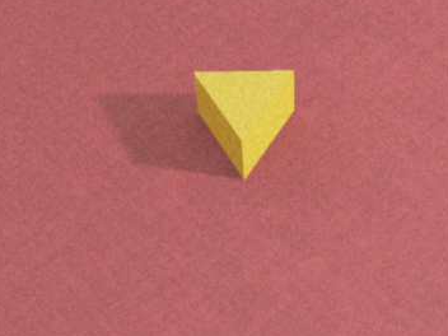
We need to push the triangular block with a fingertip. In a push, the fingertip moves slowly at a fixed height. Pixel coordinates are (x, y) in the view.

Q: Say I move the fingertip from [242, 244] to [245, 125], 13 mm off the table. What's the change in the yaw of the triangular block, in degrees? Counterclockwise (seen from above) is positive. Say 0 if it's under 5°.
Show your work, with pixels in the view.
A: In the view, it goes mostly up.
The center of mass is at [244, 113]. Projected to the push's height, it's at [244, 108].
The push's line passes through the center of mass.
Pushing up, through the center of mass, slides it with almost no turn.
Answer: 0
